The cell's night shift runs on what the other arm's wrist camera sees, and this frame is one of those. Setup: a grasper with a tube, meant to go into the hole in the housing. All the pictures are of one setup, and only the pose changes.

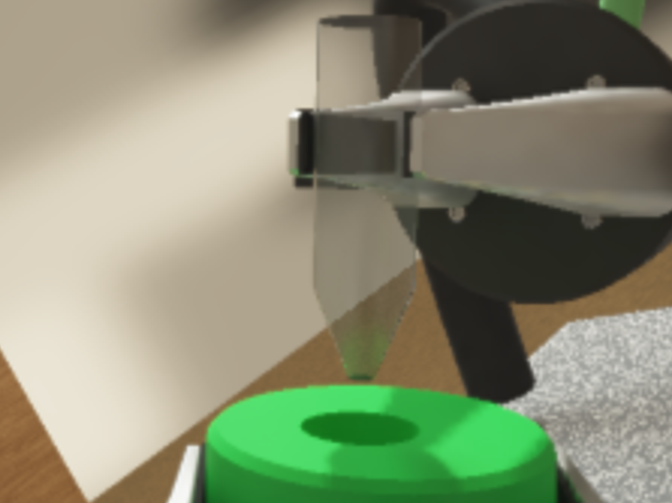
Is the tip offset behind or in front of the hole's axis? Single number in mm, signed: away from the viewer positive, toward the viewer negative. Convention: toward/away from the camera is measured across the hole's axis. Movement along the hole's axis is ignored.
0.0

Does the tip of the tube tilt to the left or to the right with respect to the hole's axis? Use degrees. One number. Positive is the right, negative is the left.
0
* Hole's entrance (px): (360, 427)
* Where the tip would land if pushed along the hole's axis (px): (360, 427)

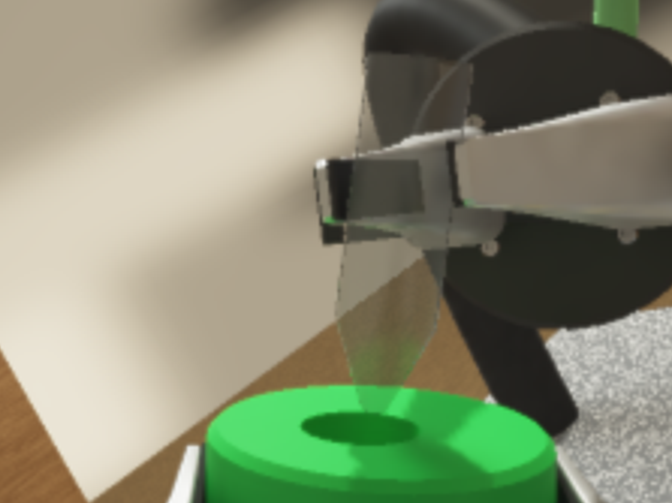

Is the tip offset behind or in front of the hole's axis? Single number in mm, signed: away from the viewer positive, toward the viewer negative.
1.6

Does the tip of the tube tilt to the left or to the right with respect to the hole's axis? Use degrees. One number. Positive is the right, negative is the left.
-6
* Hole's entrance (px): (360, 427)
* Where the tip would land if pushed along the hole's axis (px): (372, 425)

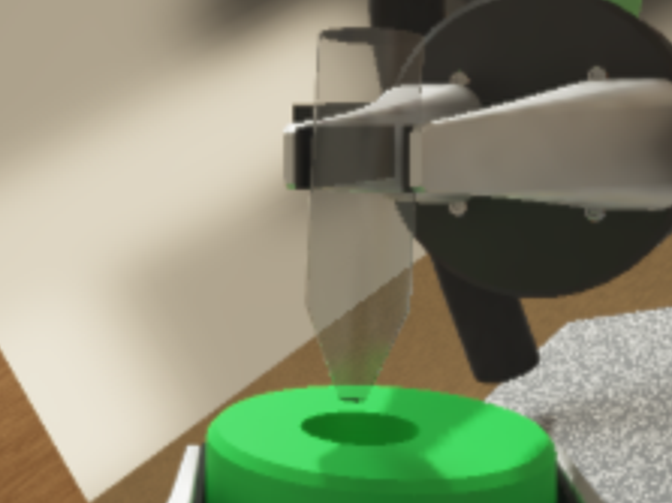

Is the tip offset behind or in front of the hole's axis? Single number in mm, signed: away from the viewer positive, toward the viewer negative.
-4.5

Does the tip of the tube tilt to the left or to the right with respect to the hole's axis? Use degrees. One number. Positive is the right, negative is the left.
-2
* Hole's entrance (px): (360, 427)
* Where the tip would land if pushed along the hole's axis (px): (351, 435)

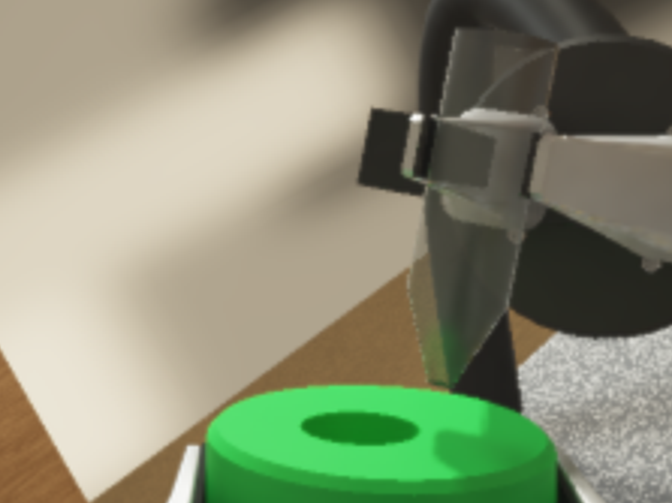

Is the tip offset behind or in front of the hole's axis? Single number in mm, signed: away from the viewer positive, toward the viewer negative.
4.2

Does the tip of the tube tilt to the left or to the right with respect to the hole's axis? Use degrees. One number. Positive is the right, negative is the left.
-9
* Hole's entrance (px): (360, 427)
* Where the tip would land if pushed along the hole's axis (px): (438, 424)

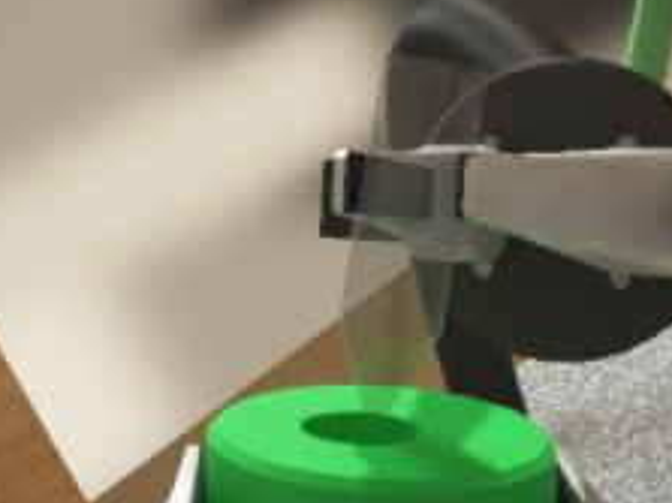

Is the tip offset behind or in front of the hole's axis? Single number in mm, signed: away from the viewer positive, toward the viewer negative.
1.9

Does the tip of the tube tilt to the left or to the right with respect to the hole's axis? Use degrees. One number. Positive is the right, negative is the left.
-8
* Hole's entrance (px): (360, 427)
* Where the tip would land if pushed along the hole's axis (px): (373, 424)
